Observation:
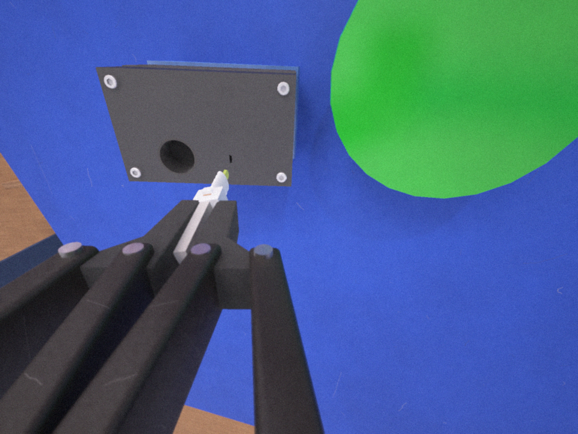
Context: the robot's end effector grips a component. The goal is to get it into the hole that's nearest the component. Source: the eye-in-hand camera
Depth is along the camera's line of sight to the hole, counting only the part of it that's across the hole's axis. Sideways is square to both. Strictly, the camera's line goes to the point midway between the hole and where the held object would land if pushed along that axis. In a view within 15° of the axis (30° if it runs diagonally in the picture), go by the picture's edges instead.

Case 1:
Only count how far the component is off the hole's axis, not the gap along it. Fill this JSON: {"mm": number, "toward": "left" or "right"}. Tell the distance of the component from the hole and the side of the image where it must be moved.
{"mm": 1.7, "toward": "left"}
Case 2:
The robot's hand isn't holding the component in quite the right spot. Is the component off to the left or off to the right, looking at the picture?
It's off to the right.
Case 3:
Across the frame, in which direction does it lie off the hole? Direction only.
right
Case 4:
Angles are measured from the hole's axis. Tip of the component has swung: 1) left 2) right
1
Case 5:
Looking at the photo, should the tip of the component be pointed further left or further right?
It should be pointed further right.
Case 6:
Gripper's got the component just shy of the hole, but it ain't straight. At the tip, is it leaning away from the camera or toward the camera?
Toward
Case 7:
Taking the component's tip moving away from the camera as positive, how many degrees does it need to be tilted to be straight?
4°
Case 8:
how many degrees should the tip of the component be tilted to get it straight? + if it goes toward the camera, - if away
-4°
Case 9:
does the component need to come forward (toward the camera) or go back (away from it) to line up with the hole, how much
forward, 1.7 mm
